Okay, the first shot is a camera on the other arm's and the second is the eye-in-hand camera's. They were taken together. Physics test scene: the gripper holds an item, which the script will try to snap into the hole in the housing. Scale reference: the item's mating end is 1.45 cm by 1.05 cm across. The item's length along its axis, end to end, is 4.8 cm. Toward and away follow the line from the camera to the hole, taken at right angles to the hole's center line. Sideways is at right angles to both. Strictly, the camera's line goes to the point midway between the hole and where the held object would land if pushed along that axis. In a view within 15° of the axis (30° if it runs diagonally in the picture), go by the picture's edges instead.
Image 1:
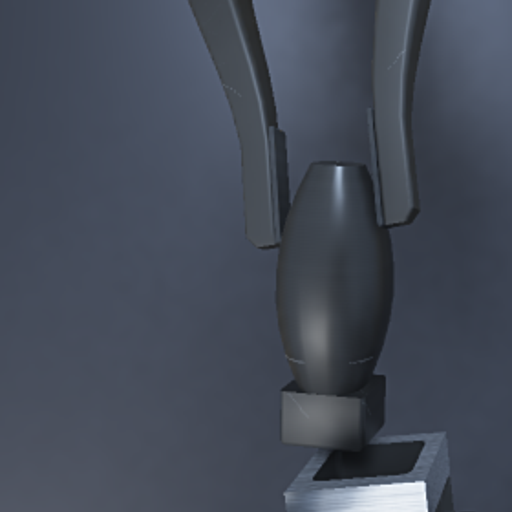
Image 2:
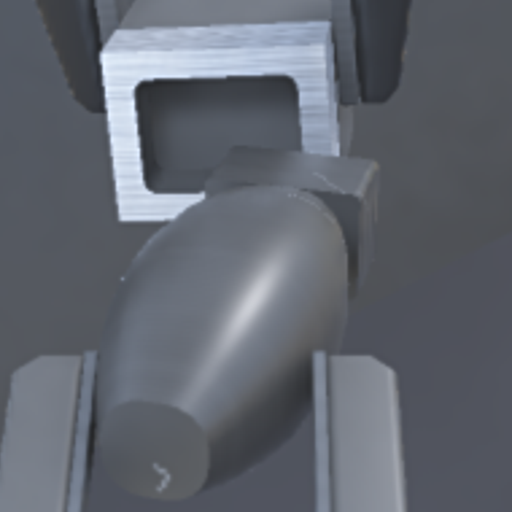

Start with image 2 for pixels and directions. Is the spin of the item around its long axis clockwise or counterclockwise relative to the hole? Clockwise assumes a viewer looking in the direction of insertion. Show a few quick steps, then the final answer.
Across its tip, its midline runs from [234, 192] to [374, 208]
Matched to the hole, that would run from [235, 199] to [374, 202]
So it's rolled about 5° clockwise
So: Clockwise
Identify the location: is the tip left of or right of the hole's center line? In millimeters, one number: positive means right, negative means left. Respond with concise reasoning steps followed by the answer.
Tip at [304, 200], hole at [219, 135]
Gap along the axis ≈ 2.2 mm
Pushed straight in, it lands at [306, 192]
Its miss has a component of 99.9 px right
Scale that way ≈ 10.3 px/mm
Offset = 99.9 / 10.3 = 9.7 mm
So: 9.7
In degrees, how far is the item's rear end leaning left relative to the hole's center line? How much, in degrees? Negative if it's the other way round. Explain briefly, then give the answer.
Tip at [304, 200]
30 mm back along its center line: [220, 340]
If it were straight, that would be at [268, 345]
The difference has a component of 47.8 px left
At about 12.44 px/mm, that's 47.8 / 12.44 = 3.8 mm
Its rear end leans asin(3.8 / 30) = 7° that way, so its tip points right
So: 7
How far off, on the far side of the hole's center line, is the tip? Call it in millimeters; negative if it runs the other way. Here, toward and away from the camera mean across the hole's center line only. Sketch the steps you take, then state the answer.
Image 2: tip at [304, 200], hole at [219, 135]
Image 1: tip at [334, 434], hole at [371, 460]
Let g be the gap along the axis, d the offset away from image 2's camera, and s the offset to the right in image 2
s ≈ 9.7 mm
In image 2 it looks 2.9 mm out along the axis: 0.38 g + 0.92 d - 0.07 s = 2.9
In image 1 it looks 5.5 mm out along the axis: 0.91 g + 0.32 d + 0.26 s = 5.5
Solving: g = 2.2 mm, d = 3.0 mm
So: 3.0
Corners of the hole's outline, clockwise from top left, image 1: [335, 447], [427, 440], [410, 474], [309, 482]
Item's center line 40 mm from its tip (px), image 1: [337, 208]
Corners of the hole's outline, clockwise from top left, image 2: [131, 79], [297, 73], [305, 190], [144, 194]
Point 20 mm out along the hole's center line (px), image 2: [187, 217]
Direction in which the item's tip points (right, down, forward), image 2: [0.24, -0.34, 0.91]
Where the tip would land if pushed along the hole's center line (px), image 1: [335, 446]
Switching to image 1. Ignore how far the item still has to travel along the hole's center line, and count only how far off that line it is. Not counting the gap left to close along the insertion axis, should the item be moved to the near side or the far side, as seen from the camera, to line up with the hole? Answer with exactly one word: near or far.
near
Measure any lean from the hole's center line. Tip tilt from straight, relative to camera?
3° away from the camera.
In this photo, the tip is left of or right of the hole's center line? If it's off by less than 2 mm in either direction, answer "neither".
Left
